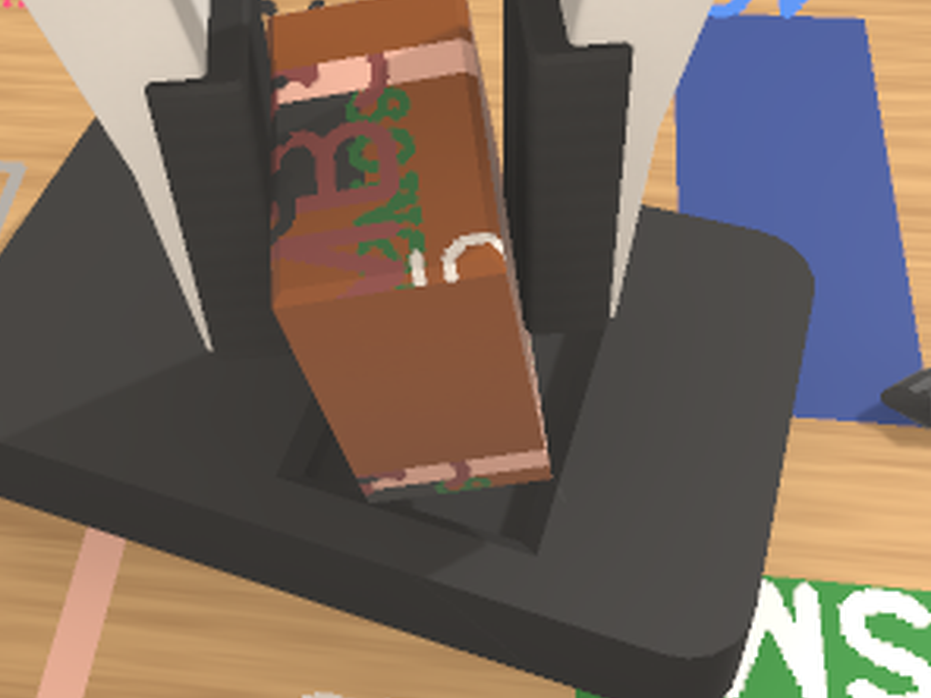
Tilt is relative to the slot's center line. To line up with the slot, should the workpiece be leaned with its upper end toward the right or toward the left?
Its upper end should be leaned toward the right.

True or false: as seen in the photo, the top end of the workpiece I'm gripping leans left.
True

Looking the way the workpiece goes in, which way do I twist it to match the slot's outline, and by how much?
Clockwise, 23°

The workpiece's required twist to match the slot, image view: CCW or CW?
CW

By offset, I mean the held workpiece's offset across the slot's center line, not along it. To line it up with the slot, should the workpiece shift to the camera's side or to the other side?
the other side

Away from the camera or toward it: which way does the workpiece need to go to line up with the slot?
away

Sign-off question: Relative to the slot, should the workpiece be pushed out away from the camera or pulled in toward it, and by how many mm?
Out away from the camera, 4.6 mm

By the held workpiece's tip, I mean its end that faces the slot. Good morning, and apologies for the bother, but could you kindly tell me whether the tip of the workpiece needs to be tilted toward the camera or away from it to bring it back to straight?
Toward

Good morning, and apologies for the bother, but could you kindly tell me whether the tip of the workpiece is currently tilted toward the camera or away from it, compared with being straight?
Away

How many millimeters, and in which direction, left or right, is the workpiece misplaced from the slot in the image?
1.7 mm, left

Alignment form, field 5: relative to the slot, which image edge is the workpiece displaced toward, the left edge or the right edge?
Left edge
